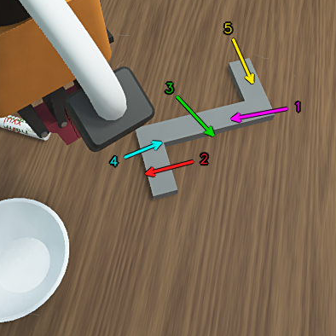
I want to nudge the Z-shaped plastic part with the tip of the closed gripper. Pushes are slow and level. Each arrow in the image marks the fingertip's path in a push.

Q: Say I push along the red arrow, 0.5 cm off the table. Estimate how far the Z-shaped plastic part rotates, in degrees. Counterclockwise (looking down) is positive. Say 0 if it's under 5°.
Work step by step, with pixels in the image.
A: The push goes from [192, 161] to [146, 173].
In the image, it goes mostly left.
The center of mass is at [205, 123].
The push's line passes below the center of mass.
Pushing left, below the center of mass, turns it clockwise.
Answer: -10
